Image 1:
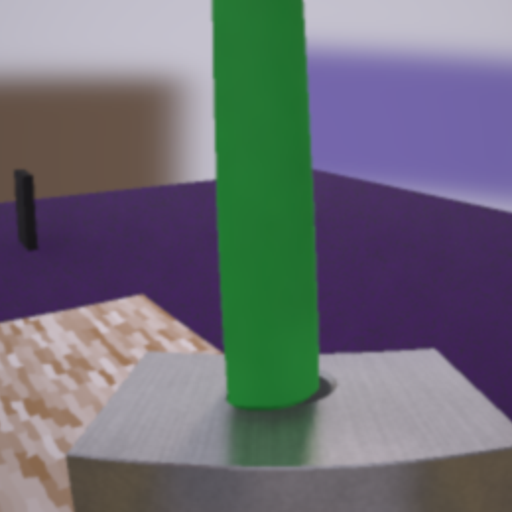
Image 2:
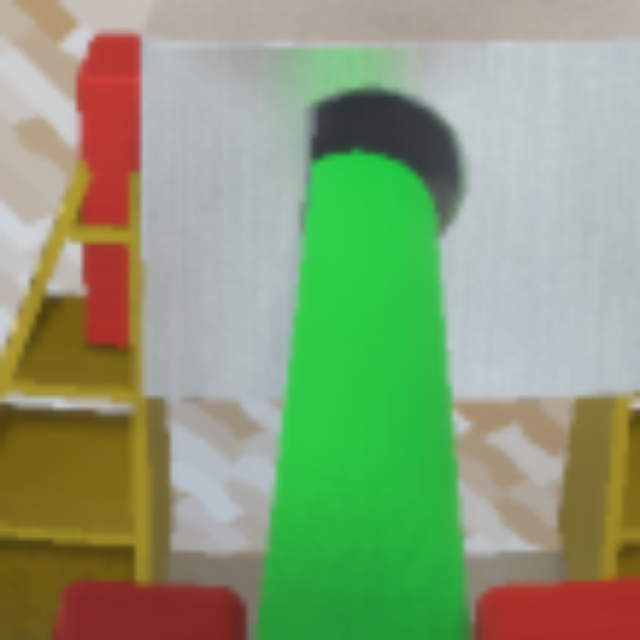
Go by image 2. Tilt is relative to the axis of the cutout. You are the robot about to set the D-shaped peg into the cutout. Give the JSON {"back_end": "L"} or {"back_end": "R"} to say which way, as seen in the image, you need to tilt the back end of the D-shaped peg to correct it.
{"back_end": "R"}
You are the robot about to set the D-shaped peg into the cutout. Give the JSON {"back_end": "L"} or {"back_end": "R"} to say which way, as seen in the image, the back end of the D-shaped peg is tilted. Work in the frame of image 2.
{"back_end": "L"}
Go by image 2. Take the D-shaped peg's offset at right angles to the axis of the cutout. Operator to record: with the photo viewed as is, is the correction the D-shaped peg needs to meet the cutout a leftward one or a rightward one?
Rightward
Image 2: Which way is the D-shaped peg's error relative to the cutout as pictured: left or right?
Left
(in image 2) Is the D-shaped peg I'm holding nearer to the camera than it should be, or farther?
It's farther than it should be.
